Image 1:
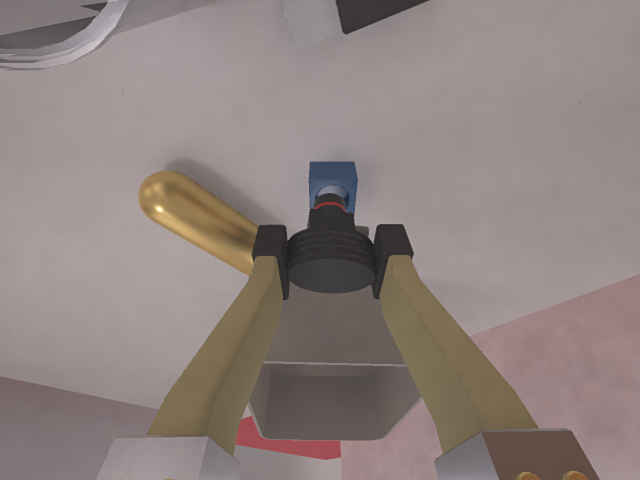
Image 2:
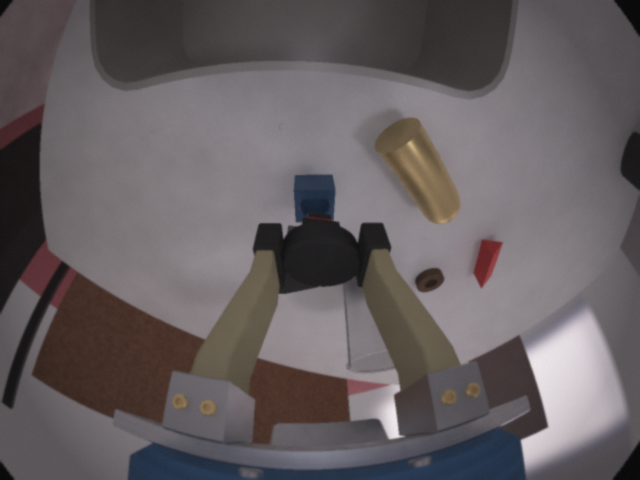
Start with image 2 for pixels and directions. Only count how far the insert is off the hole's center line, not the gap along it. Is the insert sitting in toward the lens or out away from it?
out

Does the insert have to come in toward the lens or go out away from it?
in

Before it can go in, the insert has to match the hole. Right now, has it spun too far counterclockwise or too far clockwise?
clockwise

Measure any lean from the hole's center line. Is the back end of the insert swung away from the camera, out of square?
No

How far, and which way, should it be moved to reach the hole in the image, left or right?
1.8 mm left
